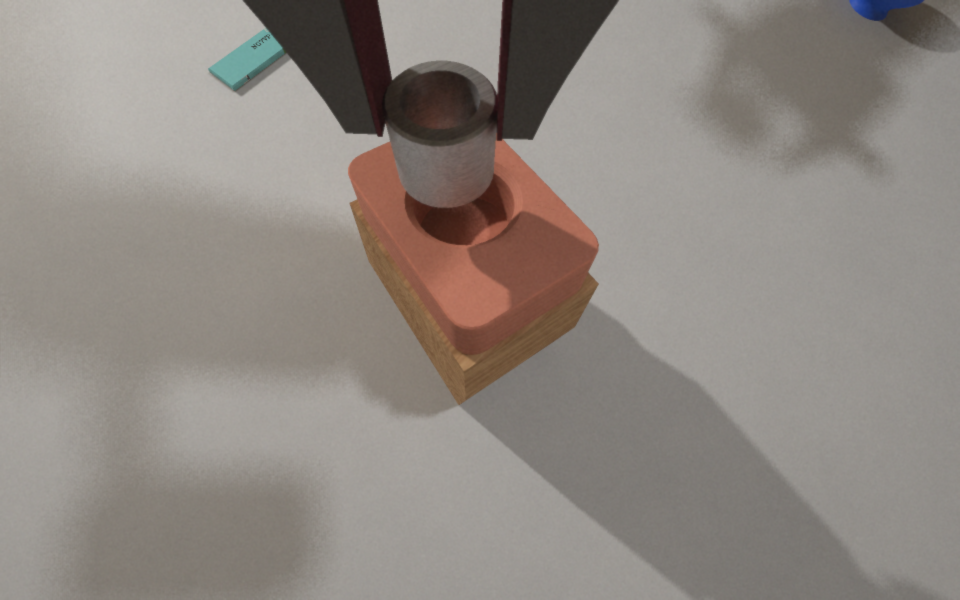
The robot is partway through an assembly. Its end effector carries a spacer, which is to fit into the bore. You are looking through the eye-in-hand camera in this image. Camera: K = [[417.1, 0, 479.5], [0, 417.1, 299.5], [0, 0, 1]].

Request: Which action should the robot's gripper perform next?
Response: Tilt the spacer's tail end 4° away from the camera, pivoting on its leading end. Move the spacer 3.8 mm right and 3.3 mm away from the camera. Then push it straight in.
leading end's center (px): (446, 168)
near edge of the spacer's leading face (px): (448, 207)
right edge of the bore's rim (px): (514, 196)
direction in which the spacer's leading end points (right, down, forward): [-0.01, 0.39, 0.92]
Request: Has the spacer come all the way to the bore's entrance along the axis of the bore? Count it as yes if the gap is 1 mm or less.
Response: no
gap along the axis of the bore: 14.2 mm
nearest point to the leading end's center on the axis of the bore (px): (462, 156)
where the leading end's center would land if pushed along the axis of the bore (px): (449, 209)
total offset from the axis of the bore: 5.1 mm
